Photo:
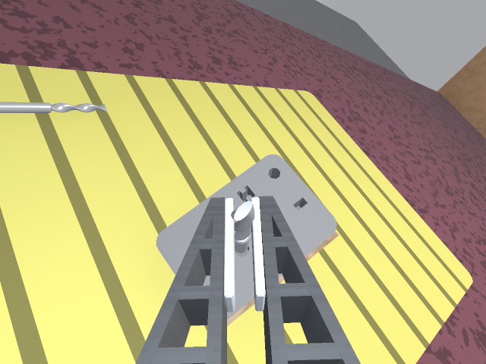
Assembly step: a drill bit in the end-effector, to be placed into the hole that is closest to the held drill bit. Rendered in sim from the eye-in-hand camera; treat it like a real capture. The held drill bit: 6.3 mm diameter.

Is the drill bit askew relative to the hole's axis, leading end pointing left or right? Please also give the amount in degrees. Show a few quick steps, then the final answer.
Leading end at (240, 245)
50 mm back along its center line: (242, 222)
If it were straight, that would be at (235, 219)
The difference has a component of 7.1 px right
At about 3.46 px/mm, that's 7.1 / 3.46 = 2.1 mm
Its rear end leans asin(2.1 / 50) = 2° that way, so its leading end points left
Final answer: 2° left
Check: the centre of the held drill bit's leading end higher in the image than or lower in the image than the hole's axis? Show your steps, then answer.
Leading end at (240, 245), hole at (241, 249)
Gap along the axis ≈ 24.3 mm
Pushed straight in, it lands at (242, 253)
Its miss has a component of 4.2 px down in the image
Scale that way ≈ 2.03 px/mm
Offset = 4.2 / 2.03 = 2.1 mm
Final answer: Lower
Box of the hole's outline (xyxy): [234, 241, 249, 256]
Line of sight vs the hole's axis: 8°
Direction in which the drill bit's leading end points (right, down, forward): [-0.02, 0.32, 0.95]
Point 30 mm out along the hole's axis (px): (239, 238)
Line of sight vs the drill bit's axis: 8°
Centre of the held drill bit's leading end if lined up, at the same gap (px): (240, 241)
